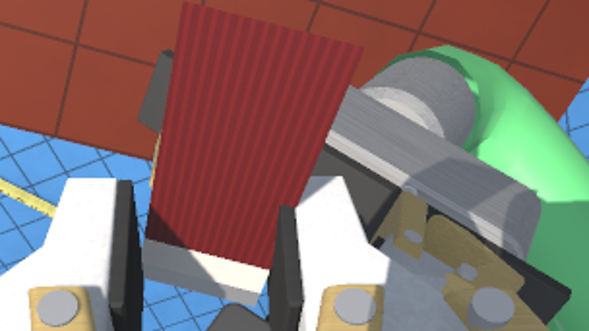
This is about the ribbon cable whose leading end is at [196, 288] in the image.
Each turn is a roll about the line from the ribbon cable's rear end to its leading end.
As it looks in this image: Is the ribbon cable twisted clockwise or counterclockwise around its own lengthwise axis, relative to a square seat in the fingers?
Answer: clockwise
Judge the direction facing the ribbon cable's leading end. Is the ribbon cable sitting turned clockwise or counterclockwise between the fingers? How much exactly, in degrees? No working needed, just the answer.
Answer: 12 deg counterclockwise
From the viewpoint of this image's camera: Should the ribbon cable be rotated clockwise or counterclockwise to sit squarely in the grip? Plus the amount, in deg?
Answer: 12 deg counterclockwise
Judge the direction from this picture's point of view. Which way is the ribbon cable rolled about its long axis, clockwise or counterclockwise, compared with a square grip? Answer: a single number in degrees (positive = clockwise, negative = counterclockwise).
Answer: 12
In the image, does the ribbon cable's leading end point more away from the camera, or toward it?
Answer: away
